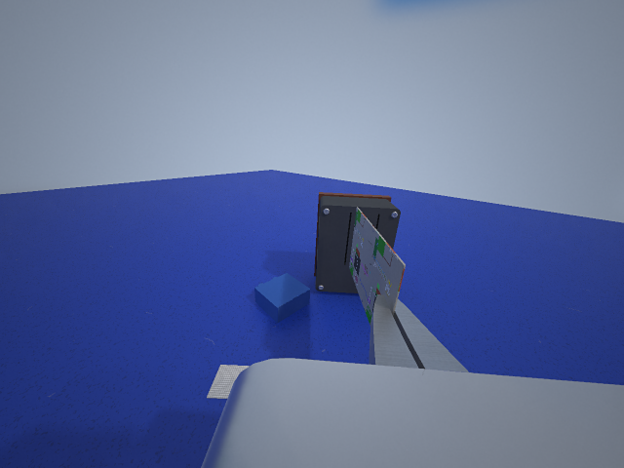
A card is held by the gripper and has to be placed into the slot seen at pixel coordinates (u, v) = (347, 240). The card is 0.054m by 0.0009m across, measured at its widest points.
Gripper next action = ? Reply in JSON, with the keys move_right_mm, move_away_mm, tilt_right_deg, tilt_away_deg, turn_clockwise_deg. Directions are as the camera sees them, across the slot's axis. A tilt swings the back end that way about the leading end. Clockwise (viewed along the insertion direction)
{"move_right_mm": -4.8, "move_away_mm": 11.2, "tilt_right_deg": -3, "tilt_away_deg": -1, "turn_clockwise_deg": 0}
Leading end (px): (353, 239)
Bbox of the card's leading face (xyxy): [349, 208, 357, 266]
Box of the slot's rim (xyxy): [344, 213, 351, 264]
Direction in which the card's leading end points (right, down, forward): [-0.04, -0.39, 0.92]
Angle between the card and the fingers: 5°
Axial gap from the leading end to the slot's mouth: 24.4 mm
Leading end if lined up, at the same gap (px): (351, 252)
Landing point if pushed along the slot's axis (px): (349, 228)
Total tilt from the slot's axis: 4°
